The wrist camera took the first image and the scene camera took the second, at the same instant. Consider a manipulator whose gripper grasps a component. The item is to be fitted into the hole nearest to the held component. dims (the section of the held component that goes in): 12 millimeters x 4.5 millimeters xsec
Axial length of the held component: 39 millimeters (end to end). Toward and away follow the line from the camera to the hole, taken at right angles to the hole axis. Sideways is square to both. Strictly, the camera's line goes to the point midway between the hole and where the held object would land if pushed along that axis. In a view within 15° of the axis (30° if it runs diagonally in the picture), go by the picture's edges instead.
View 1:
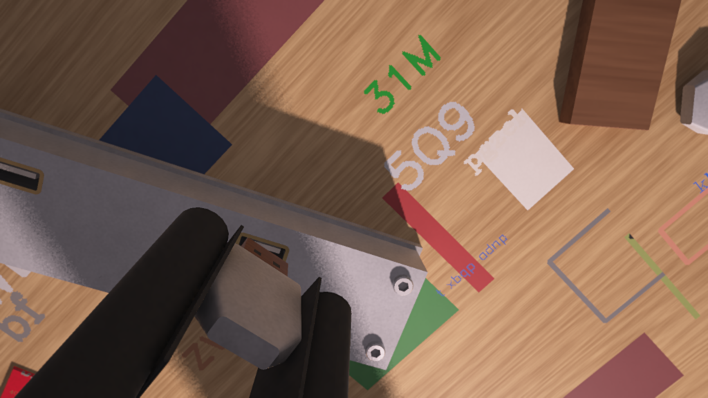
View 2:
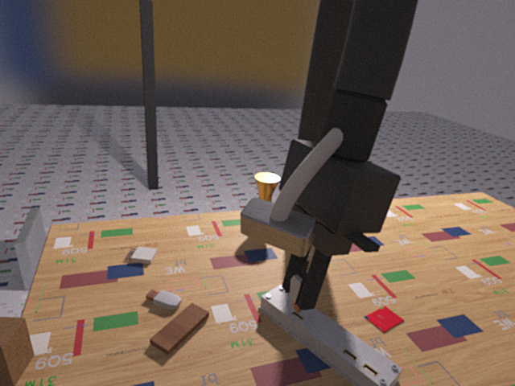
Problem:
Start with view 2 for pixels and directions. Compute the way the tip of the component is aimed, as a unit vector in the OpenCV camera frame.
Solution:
[-0.01, 0.89, 0.45]
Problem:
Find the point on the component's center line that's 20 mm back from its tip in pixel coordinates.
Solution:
(297, 293)
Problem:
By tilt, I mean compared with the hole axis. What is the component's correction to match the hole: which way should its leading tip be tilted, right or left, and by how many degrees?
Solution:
Left, 4.4 degrees
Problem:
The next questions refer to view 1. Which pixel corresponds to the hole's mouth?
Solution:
(261, 250)
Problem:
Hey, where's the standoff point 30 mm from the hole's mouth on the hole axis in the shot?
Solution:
(239, 305)
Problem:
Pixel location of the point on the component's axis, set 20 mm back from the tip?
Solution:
(255, 292)
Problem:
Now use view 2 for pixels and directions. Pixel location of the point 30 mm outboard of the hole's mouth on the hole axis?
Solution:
(301, 293)
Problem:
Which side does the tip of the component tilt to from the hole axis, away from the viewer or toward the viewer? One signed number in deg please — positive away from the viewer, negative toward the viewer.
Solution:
1.4
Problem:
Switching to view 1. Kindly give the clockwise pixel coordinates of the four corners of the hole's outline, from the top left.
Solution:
(241, 235), (286, 249), (280, 264), (236, 251)
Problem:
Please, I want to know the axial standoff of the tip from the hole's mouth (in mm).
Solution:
11 mm
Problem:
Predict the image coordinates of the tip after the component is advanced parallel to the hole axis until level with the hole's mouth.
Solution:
(269, 241)
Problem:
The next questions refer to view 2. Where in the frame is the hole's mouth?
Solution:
(297, 316)
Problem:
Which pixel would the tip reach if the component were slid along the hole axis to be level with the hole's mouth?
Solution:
(294, 316)
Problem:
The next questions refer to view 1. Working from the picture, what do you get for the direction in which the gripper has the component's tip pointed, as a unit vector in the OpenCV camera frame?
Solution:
[-0.12, -0.22, 0.97]
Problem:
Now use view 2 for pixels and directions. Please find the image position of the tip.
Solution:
(296, 308)
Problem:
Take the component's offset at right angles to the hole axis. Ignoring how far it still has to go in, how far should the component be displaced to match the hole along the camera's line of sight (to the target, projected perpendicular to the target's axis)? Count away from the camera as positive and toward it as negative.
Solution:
+2 mm
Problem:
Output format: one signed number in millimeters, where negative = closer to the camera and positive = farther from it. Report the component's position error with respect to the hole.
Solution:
-2
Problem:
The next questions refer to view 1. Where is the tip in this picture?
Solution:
(263, 257)
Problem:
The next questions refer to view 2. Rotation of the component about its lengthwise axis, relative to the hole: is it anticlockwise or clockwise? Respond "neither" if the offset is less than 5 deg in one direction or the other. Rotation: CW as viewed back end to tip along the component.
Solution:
clockwise
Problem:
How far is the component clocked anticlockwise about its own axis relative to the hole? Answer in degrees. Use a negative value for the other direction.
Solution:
-18.2
